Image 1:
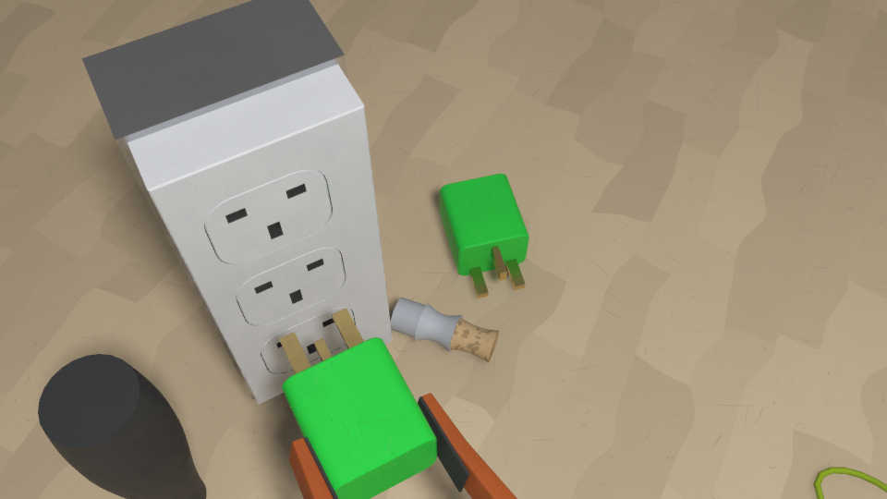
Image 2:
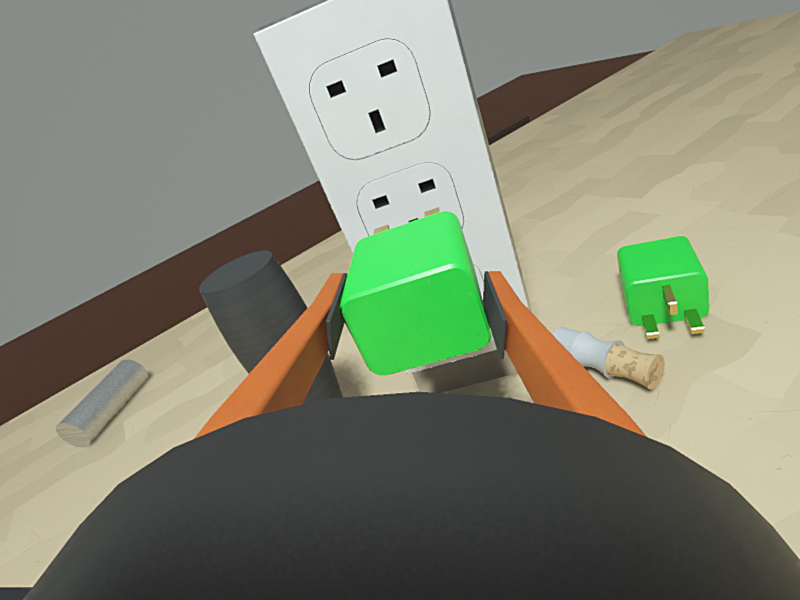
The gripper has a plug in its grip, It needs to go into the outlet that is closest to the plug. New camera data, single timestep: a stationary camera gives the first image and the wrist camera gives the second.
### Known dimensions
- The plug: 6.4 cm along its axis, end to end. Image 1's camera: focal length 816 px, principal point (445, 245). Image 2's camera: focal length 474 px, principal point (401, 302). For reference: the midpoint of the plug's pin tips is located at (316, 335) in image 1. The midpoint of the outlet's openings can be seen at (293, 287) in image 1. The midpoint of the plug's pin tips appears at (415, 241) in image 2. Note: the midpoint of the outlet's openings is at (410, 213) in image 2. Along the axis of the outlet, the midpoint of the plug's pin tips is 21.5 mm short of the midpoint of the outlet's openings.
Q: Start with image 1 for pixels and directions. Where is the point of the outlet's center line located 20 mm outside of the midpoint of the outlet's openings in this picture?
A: (312, 326)
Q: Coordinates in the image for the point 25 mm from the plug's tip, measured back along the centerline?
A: (342, 387)
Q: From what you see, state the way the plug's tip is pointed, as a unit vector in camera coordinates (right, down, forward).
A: [-0.47, -0.74, 0.47]
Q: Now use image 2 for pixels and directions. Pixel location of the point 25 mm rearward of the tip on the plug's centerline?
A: (415, 268)
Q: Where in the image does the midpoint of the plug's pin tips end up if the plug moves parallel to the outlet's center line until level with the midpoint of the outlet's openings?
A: (415, 223)
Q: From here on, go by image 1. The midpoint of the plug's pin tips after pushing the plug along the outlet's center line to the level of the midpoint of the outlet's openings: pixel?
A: (296, 294)
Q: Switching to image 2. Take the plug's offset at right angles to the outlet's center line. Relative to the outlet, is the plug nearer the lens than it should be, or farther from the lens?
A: Farther
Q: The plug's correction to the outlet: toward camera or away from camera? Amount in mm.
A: Toward camera, 5.0 mm.
